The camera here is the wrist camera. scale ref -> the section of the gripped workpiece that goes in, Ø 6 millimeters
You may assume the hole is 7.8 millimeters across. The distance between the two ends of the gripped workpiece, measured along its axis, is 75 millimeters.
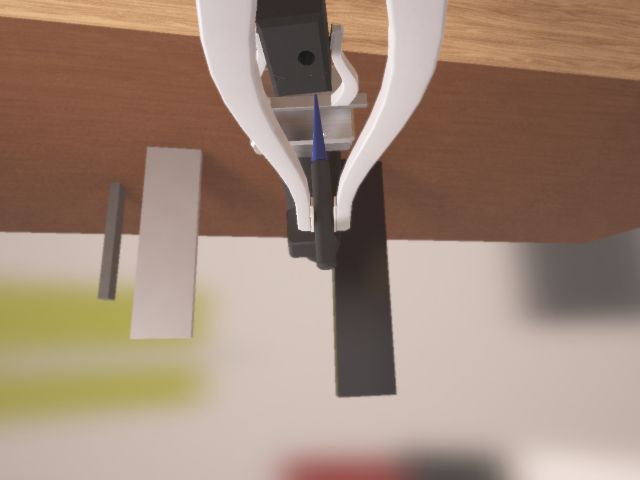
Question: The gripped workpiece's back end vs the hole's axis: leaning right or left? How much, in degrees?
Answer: Right, 3°
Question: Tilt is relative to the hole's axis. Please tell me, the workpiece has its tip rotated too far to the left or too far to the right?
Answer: Too far to the left.
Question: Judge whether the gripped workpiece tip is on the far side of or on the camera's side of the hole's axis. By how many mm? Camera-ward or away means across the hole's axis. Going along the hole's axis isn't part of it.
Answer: Camera's side, 1.8 mm
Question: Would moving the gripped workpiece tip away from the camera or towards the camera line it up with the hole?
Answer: Away
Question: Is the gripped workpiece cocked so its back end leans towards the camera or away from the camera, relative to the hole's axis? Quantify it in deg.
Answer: Away, 10°
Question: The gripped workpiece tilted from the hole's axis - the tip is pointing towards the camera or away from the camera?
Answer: Towards
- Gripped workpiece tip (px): (315, 94)
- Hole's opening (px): (306, 58)
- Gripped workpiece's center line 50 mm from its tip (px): (322, 204)
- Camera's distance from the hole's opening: 19.9 cm
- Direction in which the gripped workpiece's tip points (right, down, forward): [-0.06, -0.95, 0.31]
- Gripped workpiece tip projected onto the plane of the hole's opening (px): (315, 54)
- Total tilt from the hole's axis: 11°
